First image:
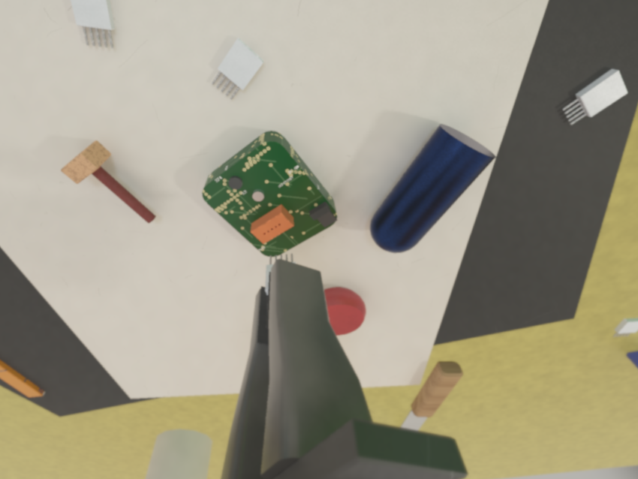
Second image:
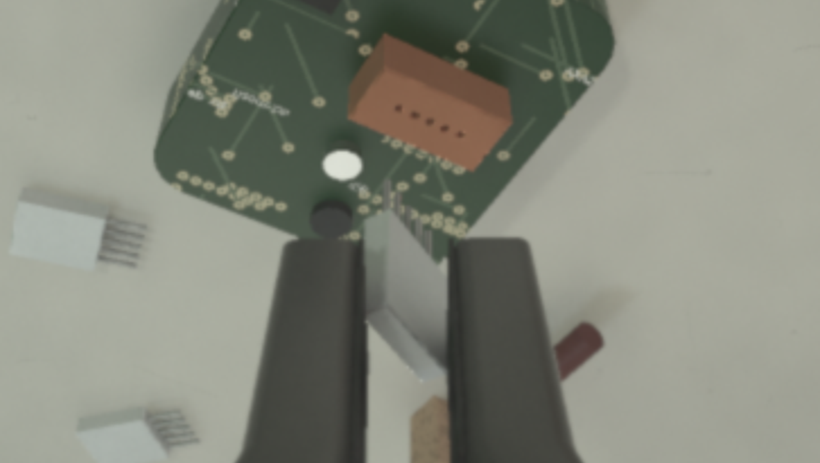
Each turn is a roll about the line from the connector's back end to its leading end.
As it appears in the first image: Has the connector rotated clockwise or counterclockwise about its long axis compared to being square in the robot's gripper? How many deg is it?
30 degrees counterclockwise
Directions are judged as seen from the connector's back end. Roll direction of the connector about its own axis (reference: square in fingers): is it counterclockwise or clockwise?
Counterclockwise
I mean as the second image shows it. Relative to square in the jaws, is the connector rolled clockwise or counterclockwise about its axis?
Counterclockwise
